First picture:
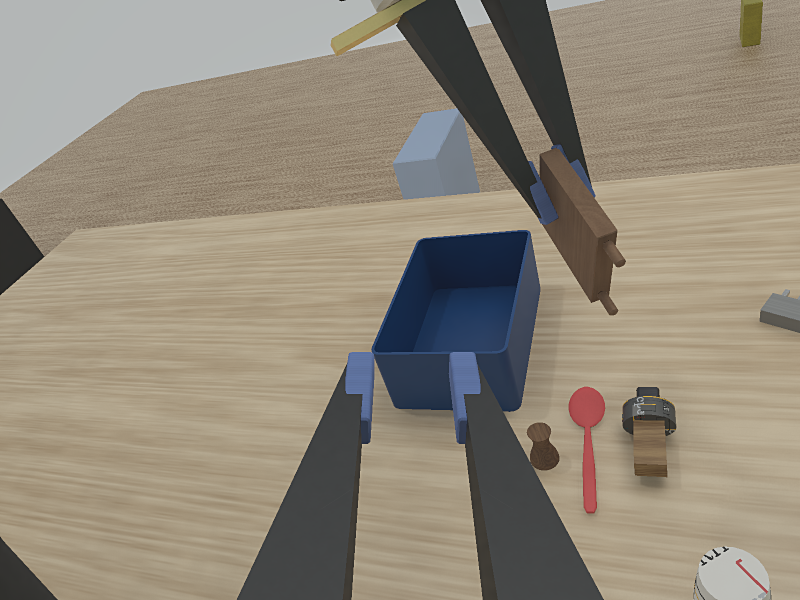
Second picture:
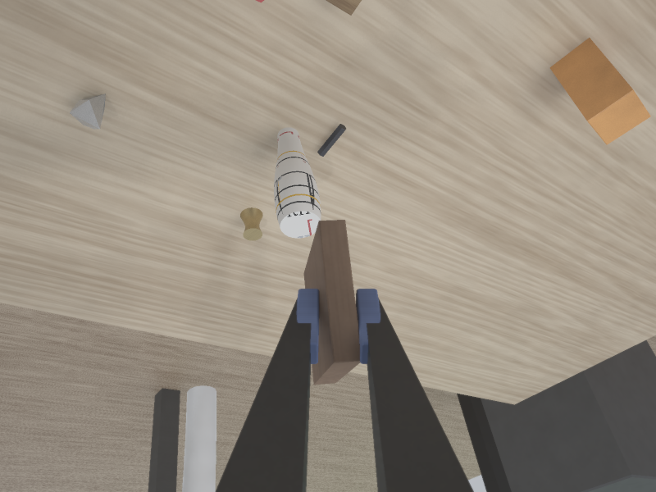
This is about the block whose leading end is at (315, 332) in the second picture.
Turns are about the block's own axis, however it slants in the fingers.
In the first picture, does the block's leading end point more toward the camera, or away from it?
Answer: toward
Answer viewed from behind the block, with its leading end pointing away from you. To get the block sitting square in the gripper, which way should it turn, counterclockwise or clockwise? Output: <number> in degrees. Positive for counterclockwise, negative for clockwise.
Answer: -6
